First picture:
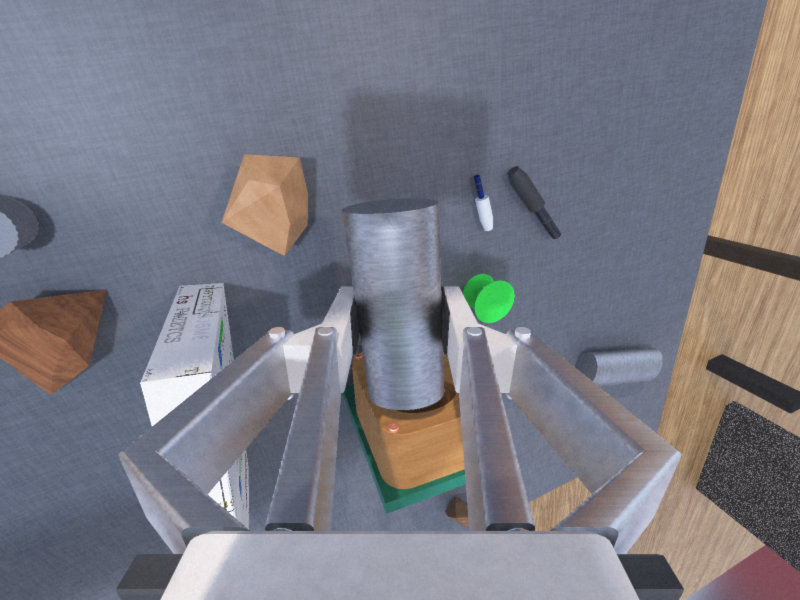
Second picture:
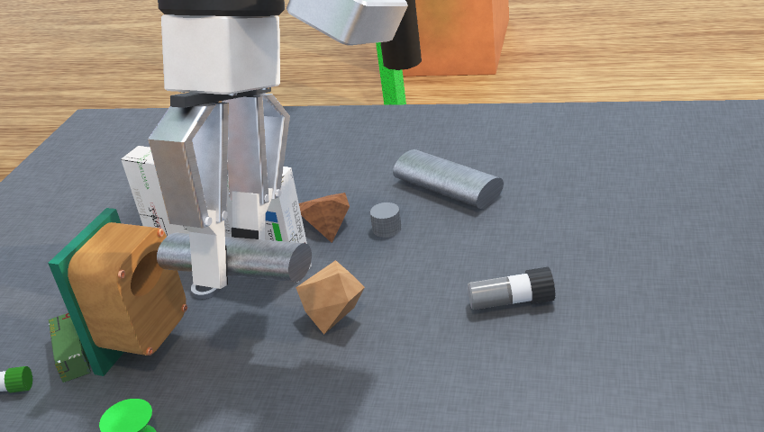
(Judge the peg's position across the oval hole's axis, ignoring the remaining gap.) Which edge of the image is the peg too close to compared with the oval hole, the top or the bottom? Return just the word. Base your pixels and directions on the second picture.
top
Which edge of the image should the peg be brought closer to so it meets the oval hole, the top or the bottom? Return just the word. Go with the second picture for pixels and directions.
bottom
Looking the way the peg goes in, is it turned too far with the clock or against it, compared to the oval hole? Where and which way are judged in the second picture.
With it
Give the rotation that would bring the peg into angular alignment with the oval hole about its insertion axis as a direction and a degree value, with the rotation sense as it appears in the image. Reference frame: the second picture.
anticlockwise 21 deg
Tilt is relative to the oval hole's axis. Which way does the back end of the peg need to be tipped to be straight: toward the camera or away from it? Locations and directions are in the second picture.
The back end needs to be tipped toward the camera.
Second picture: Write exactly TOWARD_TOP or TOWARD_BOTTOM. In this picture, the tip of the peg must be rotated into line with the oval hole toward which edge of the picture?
TOWARD_TOP
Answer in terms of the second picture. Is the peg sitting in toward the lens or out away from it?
out
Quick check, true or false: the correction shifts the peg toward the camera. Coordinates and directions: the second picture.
True
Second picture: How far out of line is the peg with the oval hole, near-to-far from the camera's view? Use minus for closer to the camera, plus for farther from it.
+3.0 mm
